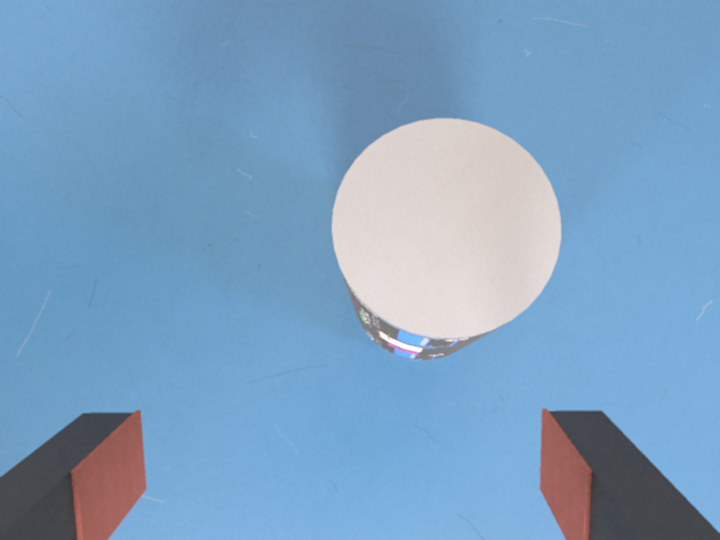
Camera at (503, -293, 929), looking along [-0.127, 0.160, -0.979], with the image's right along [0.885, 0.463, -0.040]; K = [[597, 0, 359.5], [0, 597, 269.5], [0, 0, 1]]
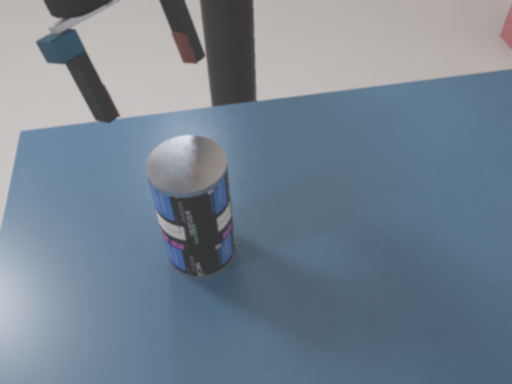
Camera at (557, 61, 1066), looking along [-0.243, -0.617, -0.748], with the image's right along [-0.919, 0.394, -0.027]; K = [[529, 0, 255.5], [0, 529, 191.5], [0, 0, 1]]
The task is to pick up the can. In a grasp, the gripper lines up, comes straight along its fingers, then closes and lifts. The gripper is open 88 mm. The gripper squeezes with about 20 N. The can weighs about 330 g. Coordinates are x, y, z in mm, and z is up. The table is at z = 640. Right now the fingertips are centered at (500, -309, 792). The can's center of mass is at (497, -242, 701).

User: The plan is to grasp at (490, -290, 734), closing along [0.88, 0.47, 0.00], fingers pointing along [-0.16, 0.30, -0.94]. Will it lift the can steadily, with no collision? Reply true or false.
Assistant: false
